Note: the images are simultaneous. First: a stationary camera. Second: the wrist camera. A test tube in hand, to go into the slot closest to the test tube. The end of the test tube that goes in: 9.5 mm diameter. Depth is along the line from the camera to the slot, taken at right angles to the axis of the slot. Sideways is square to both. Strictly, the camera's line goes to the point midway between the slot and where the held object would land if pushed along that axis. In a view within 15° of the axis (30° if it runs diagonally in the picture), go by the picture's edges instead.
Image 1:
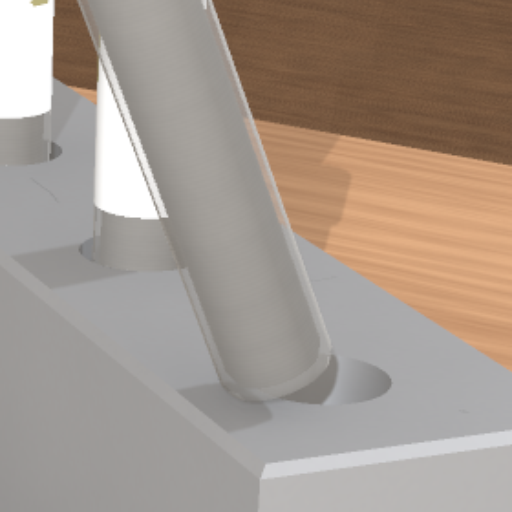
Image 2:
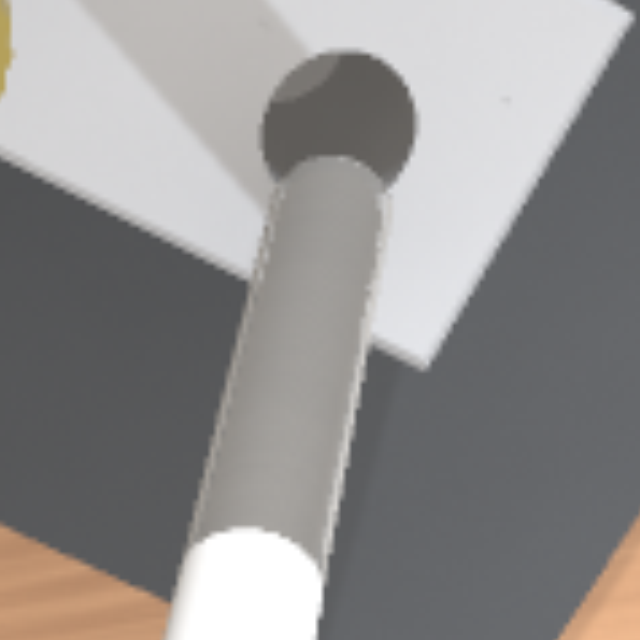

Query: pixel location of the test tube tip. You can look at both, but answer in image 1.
(279, 372)
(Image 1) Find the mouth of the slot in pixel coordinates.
(318, 378)
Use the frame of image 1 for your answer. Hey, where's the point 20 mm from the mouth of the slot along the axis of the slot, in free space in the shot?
(334, 142)
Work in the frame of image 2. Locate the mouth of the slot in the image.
(338, 132)
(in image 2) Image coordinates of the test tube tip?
(332, 205)
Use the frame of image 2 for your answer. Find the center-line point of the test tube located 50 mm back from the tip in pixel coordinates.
(241, 627)
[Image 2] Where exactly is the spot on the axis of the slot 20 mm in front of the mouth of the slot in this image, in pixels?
(375, 195)
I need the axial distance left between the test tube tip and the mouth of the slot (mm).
1.8 mm
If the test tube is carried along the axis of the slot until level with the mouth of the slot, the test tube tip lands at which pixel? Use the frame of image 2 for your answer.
(329, 199)
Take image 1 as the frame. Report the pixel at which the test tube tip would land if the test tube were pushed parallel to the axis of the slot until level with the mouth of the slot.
(277, 393)
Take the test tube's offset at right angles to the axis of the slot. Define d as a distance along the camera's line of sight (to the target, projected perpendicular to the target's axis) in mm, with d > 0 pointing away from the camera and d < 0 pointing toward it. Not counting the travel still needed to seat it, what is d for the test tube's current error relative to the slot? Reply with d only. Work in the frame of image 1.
-3.9
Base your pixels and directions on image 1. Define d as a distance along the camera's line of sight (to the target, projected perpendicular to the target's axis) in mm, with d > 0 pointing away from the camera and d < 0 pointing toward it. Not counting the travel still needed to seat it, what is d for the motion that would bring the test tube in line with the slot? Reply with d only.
3.9
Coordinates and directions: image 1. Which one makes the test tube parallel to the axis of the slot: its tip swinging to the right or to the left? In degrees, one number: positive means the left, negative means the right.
+21
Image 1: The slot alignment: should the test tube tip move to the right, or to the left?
right
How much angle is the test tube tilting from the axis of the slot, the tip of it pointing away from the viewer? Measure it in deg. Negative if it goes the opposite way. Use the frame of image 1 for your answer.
+8
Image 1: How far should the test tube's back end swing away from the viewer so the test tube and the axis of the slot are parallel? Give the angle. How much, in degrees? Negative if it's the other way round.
+8
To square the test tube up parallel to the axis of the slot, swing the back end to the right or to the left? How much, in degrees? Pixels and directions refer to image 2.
right, 20°
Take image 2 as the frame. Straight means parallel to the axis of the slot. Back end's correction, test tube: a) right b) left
a
